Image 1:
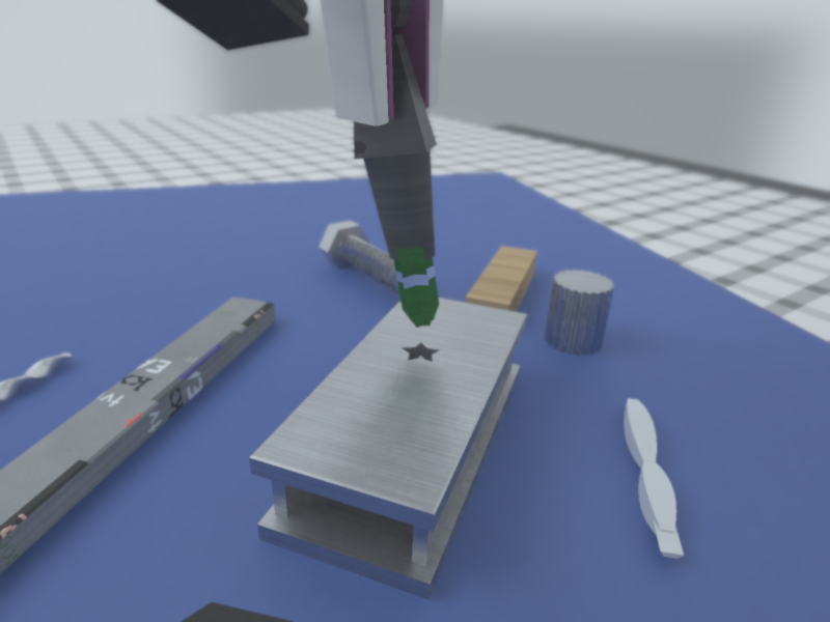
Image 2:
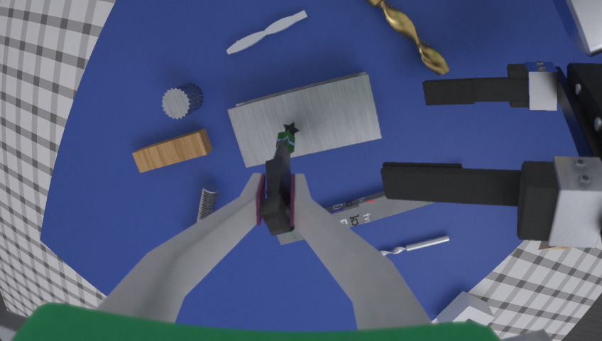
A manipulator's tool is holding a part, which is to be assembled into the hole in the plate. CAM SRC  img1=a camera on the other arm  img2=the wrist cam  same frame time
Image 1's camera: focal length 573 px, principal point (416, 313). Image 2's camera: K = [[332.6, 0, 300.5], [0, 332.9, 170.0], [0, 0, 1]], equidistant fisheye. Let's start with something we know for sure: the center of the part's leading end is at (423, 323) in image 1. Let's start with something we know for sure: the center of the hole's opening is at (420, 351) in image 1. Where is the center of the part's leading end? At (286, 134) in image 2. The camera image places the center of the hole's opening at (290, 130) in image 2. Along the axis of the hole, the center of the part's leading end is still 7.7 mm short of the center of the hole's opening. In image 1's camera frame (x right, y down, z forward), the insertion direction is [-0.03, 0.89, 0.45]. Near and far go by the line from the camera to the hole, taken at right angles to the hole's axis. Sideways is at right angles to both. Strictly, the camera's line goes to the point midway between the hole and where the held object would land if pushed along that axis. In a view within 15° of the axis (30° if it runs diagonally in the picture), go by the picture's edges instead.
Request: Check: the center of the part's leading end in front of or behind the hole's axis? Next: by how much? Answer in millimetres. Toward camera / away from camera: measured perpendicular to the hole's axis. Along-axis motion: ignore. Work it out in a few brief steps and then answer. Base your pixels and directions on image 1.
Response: Image 1: tip at (423, 323), hole at (420, 351)
Image 2: tip at (286, 134), hole at (290, 130)
Let g be the gap along the axis, d the offset away from image 1's camera, and s the offset to the right in image 1
s ≈ 0.3 mm
In image 1 it looks 7.3 mm out along the axis: 0.86 g + 0.51 d = 7.3
In image 2 it looks 3.2 mm out along the axis: 0.28 g + 0.84 d - 0.45 s = 3.2
Solving: g = 7.6 mm, d = 1.4 mm
So: Behind, 1.4 mm
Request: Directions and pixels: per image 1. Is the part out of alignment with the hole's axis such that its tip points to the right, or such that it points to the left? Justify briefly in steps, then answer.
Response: Tip at (423, 323)
30 mm back along its center line: (404, 208)
If it were straight, that would be at (427, 208)
The difference has a component of 23.2 px to the left
At about 4.32 px/mm, that's 23.2 / 4.32 = 5.4 mm
Its rear end leans asin(5.4 / 30) = 10° that way, so its tip points to the right
So: Right
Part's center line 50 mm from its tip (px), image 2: (280, 183)
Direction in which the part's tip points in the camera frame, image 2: [0.02, -0.51, 0.86]
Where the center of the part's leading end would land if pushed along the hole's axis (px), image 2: (288, 131)
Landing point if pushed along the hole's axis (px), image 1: (421, 349)
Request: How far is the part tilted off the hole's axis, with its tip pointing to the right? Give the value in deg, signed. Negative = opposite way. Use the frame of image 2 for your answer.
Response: -9
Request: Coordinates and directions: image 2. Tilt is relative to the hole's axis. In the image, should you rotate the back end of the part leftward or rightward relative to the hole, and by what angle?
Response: Leftward, 9°
